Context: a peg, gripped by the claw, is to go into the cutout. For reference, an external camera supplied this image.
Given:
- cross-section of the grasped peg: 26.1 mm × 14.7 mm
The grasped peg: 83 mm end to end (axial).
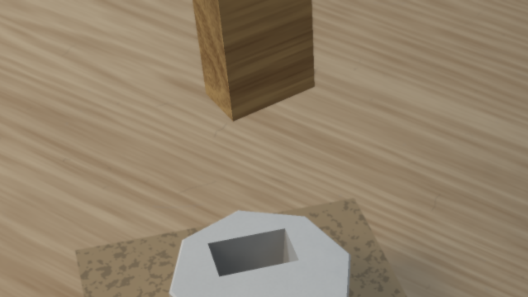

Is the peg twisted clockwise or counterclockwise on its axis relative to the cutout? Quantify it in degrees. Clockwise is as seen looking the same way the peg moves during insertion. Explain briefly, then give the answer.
Across its leading end, its midline runs from (220, 108) to (298, 75)
Matched to the cutout, that would run from (216, 101) to (304, 82)
So it's rolled about 15° counterclockwise
Final answer: Counterclockwise, 15°
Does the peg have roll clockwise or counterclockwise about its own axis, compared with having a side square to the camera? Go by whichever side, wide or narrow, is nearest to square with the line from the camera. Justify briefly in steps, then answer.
Across its leading end, its midline runs from (220, 108) to (298, 75)
Square to the camera, that would run from (214, 94) to (306, 88)
So it's rolled about 28° counterclockwise
Final answer: Counterclockwise
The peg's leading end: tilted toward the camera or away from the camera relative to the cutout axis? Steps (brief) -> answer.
If it were straight, the peg would be seen about 54° from end-on
It's seen about 53° from end-on
Its rear end leans 54 - 53 = 1° toward the camera, so its leading end points away from the camera
Final answer: Away
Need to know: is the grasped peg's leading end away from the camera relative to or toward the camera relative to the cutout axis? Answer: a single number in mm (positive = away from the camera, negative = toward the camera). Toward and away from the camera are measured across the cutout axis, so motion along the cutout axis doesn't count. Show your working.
Leading end at (260, 91), cutout at (253, 251)
Gap along the axis ≈ 65.3 mm
Pushed straight in, it lands at (257, 254)
Its miss has a component of 2.9 px toward the camera
Scale that way ≈ 2.2 px/mm
Offset = 2.9 / 2.2 = 1.3 mm
Final answer: -1.3
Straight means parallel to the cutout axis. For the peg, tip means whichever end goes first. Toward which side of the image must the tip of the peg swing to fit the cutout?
Left
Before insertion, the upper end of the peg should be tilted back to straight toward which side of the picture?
Right
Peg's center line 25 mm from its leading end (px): (253, 12)
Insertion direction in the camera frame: [-0.08, 0.71, 0.70]
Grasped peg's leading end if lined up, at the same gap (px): (255, 88)
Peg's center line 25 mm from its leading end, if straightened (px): (262, 11)
